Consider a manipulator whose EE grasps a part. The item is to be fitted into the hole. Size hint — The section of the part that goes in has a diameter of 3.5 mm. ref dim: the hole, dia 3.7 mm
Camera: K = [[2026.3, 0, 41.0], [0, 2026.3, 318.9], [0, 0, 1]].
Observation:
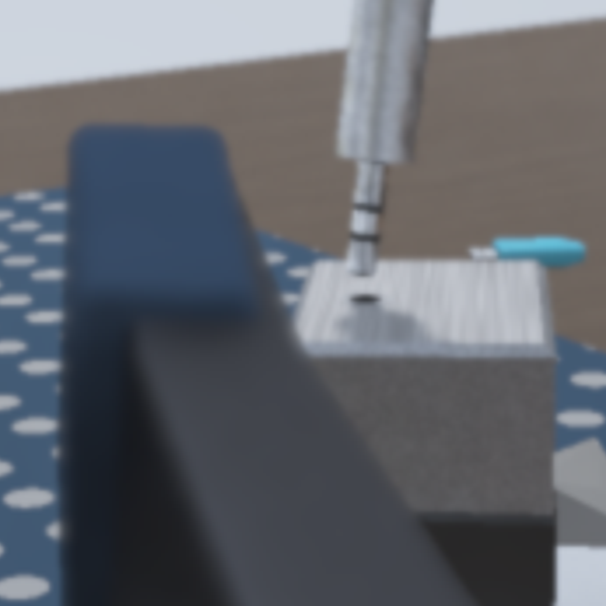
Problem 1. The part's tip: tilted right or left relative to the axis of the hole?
Left
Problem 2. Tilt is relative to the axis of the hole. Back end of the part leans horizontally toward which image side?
Right
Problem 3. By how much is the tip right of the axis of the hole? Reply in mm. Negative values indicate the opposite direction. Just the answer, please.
-1
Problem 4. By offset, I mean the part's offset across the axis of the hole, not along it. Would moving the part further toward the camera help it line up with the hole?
Yes
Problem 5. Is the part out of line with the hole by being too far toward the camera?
No
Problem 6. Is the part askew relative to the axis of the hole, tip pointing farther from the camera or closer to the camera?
Closer
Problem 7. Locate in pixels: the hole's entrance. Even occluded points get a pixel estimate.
(365, 299)
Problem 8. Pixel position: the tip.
(361, 275)
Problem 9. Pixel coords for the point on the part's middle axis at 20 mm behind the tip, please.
(380, 108)
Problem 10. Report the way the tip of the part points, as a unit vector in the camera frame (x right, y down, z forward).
[-0.09, 0.98, 0.15]
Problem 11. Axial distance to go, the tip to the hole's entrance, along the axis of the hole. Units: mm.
2 mm
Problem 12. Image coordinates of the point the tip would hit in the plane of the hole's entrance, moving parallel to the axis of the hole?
(361, 293)
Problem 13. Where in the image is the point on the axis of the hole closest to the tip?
(365, 280)
